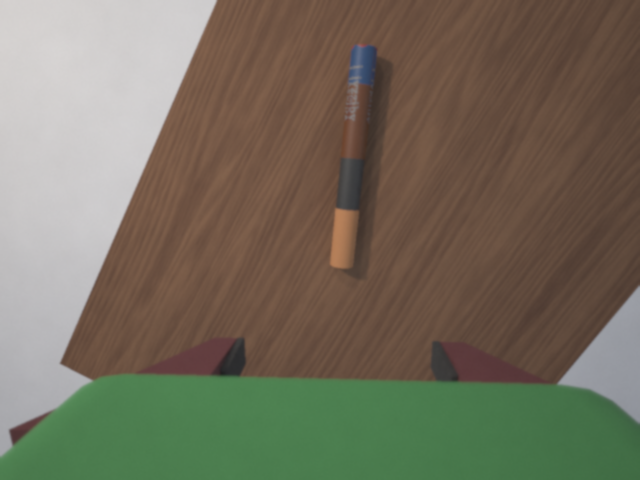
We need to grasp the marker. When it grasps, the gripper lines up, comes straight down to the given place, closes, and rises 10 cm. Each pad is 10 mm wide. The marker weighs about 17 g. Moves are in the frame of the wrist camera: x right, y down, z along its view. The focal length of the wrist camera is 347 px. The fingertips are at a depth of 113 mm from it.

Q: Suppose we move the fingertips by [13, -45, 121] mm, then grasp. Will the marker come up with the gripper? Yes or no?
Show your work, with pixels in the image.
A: Open fingertips: [303, 227] and [392, 227]
Their height above the table: 14 mm
Way in: clear.
The fingers overlap it by 2 mm from their tips.
They meet a corner or a slope.
That's too steep for friction to hold.
Answer: No
